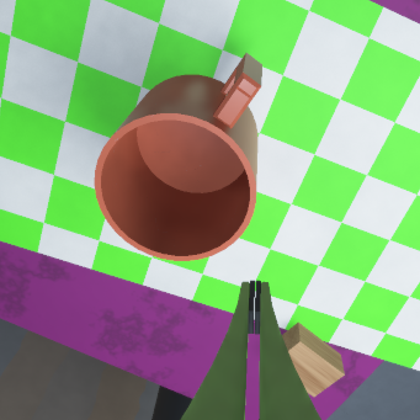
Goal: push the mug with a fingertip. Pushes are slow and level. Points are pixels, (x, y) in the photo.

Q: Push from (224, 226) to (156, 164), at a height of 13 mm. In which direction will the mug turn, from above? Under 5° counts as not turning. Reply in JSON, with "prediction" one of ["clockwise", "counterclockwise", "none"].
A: {"prediction": "clockwise"}
